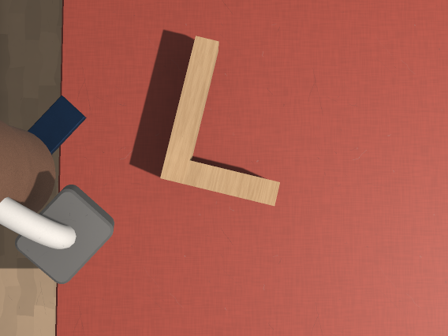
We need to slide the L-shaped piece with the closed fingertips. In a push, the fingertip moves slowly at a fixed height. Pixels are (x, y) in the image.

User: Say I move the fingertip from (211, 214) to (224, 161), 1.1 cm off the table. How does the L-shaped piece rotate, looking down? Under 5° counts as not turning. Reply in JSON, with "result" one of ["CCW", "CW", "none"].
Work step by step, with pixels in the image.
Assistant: In the image, it goes mostly up.
The center of mass is at (206, 139).
The push's line passes right of the center of mass.
Pushing up, right of the center of mass, turns it counterclockwise.
Answer: {"result": "CCW"}
